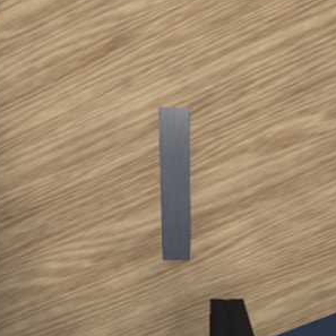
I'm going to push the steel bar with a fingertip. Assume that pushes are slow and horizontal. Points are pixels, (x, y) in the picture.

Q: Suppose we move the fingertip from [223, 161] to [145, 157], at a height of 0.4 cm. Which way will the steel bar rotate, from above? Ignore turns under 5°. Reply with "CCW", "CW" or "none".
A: CCW
